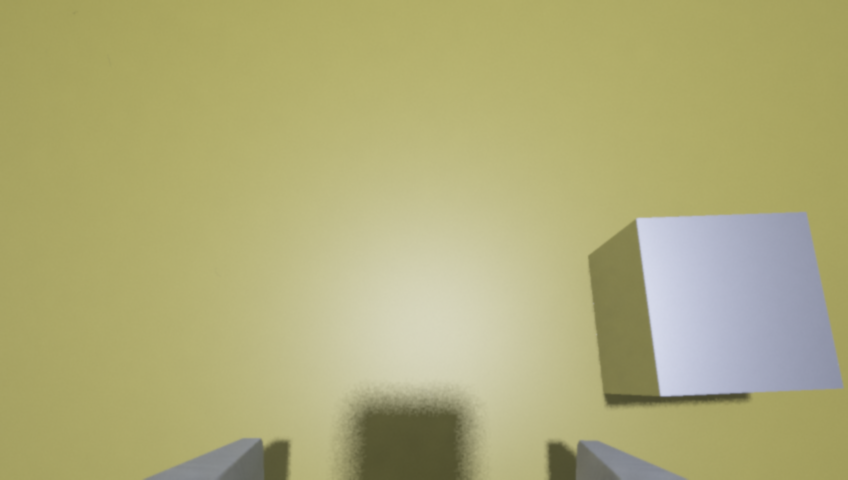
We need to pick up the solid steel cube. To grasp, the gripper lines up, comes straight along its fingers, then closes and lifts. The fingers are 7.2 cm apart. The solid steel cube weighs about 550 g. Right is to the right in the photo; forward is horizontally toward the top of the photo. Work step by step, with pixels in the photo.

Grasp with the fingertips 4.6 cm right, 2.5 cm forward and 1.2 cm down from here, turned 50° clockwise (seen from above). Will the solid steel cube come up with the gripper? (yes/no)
Open fingertips: (504, 256) and (696, 471)
Their height above the table: 2.0 cm
Way in: clear.
The fingers overlap it by 2.0 cm from their tips.
They meet a corner or a slope.
That's too steep for friction to hold.
Answer: no
